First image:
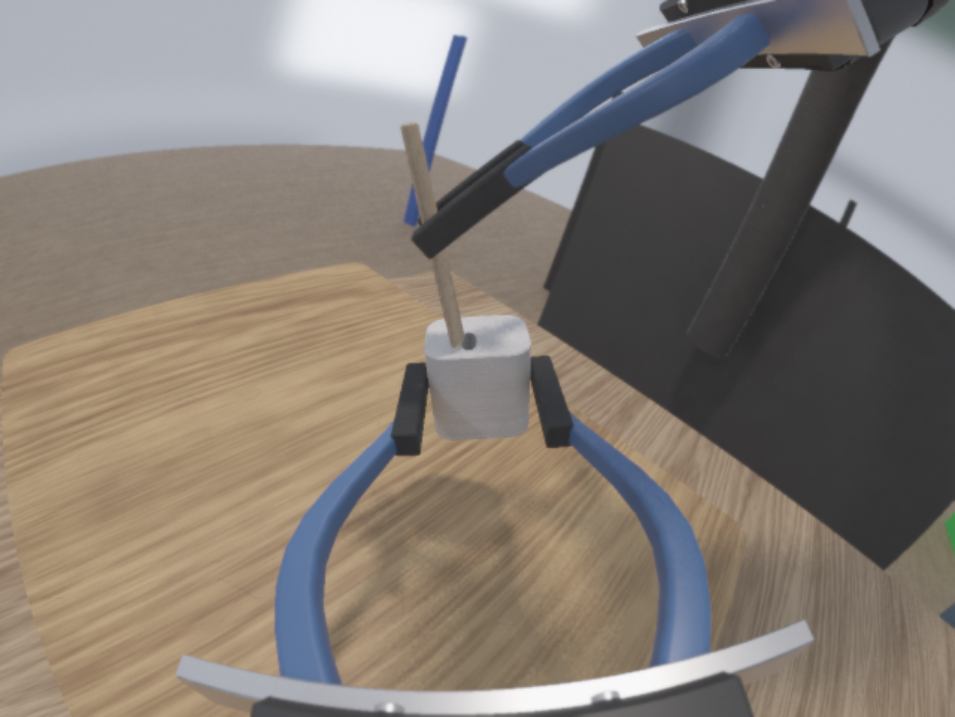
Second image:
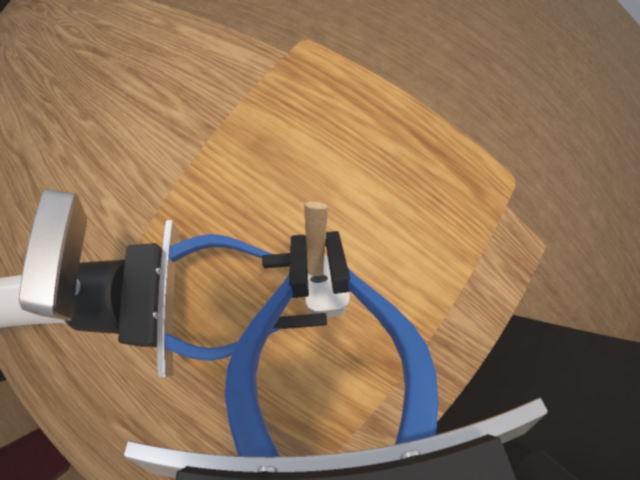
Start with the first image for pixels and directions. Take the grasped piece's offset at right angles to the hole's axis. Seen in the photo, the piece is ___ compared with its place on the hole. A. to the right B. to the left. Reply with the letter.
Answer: B
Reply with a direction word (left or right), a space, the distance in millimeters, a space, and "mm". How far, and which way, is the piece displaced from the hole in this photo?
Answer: left 3.8 mm
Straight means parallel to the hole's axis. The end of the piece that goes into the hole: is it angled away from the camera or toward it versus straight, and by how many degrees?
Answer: Toward the camera, 4°
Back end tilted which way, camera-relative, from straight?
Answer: Away from the camera.
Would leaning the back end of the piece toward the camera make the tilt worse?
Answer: No
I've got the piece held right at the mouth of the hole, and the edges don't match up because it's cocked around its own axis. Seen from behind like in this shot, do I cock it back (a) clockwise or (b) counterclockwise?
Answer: b
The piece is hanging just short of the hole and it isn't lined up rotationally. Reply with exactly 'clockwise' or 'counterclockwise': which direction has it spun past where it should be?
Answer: clockwise
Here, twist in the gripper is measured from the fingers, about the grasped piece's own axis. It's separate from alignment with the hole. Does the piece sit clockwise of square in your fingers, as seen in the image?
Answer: Yes
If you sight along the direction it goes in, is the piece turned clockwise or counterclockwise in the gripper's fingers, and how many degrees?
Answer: Clockwise, 14 degrees
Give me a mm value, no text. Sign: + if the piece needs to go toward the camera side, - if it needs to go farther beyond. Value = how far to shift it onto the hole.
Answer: -2.0
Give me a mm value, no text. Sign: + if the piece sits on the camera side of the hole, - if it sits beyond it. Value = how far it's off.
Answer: 2.0
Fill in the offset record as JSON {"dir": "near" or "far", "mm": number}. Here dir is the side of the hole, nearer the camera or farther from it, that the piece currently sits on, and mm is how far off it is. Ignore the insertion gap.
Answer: {"dir": "near", "mm": 2.0}
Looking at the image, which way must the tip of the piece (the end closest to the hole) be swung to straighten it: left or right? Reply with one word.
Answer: left
